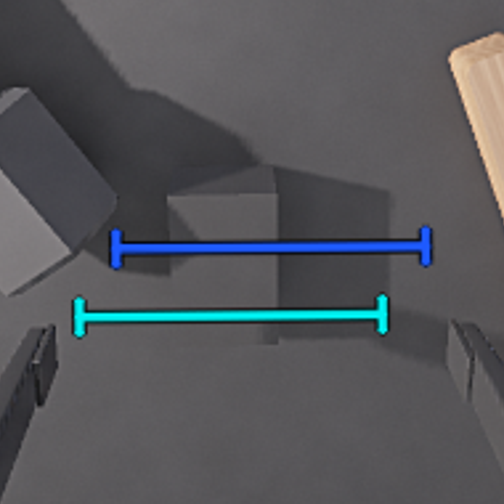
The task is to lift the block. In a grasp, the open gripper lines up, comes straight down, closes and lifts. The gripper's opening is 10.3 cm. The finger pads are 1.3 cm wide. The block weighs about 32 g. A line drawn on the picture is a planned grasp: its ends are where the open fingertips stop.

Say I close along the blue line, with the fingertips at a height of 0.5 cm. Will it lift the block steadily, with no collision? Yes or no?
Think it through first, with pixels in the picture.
Open fingertips: (116, 248) and (425, 246)
Way in: clear.
The fingers overlap it by 1.6 cm from their tips.
Width at the pads: 3.2 cm
Once gripped, the pads press on it head-on.
Weight: about 32 g
Center of mass: (224, 254), 0.1 cm horizontally from the middle of where it's gripped
The pads can hold that.
Answer: Yes
